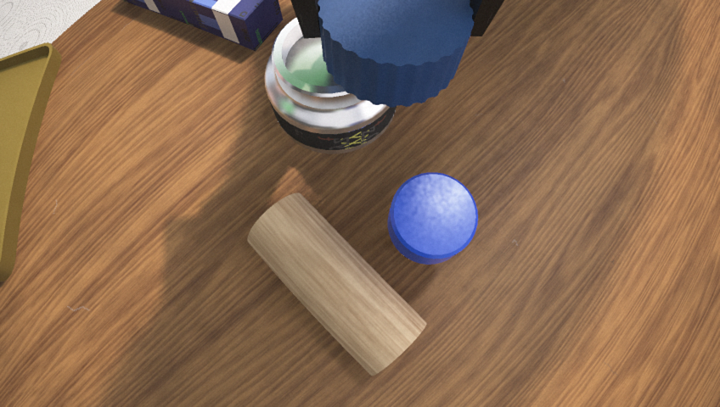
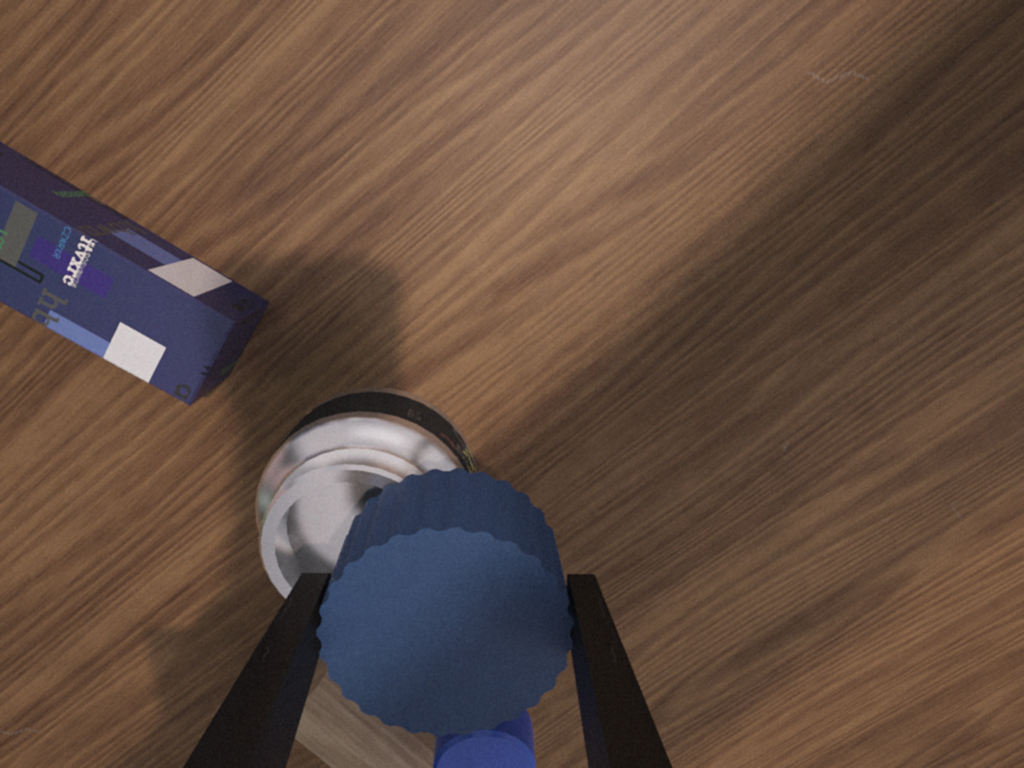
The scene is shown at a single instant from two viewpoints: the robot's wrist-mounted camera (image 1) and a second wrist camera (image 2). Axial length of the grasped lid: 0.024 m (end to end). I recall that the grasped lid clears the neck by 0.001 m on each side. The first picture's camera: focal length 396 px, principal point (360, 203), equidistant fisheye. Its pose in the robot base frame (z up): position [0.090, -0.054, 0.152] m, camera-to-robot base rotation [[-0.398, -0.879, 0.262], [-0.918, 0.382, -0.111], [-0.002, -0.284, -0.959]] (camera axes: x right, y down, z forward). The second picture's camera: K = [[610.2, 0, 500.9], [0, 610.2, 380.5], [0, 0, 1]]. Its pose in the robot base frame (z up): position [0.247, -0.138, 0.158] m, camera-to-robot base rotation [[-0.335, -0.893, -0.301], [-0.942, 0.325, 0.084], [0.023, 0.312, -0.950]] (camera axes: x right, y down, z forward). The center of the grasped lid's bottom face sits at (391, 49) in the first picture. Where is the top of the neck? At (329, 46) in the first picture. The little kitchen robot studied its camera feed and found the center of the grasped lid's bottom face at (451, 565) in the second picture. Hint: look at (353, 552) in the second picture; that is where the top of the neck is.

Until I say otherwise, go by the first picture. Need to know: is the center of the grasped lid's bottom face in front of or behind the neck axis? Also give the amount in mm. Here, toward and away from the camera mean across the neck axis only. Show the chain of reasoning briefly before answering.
The first picture: leading end at (391, 49), neck at (329, 46)
The second picture: leading end at (451, 565), neck at (353, 552)
Let g be the gap along the axis, d the offset away from the first picture's camera, and s the offset to the right in the first picture
s ≈ 22.5 mm
In the first picture it looks -3.1 mm out along the axis: 0.64 g + 0.77 d - 0.09 s = -3.1
In the second picture it looks -3.6 mm out along the axis: 0.58 g - 0.78 d - 0.24 s = -3.6
Solving: g = 0.6 mm, d = -1.9 mm
Answer: 1.9 mm in front

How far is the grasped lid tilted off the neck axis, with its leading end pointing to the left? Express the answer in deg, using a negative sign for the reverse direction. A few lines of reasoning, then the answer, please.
Leading end at (391, 49)
20 mm back along its center line: (396, 12)
If it were straight, that would be at (394, 11)
The difference has a component of 1.1 px to the right
At about 3.09 px/mm, that's 1.1 / 3.09 = 0.4 mm
Its tail end leans asin(0.4 / 20) = 1° that way, so its leading end points to the left
Answer: 1
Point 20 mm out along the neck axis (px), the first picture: (325, 9)
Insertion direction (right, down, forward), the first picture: [0.00, 0.28, 0.96]
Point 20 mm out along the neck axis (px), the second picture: (332, 610)
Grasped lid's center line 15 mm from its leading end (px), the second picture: (448, 608)
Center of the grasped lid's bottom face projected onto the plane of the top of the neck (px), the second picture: (451, 563)
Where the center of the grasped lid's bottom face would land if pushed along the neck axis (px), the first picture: (390, 50)
